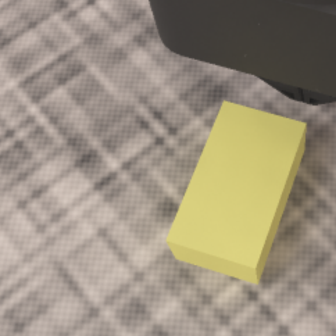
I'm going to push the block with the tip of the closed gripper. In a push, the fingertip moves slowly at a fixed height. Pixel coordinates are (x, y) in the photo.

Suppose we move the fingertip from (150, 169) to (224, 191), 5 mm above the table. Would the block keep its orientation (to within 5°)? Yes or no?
Yes
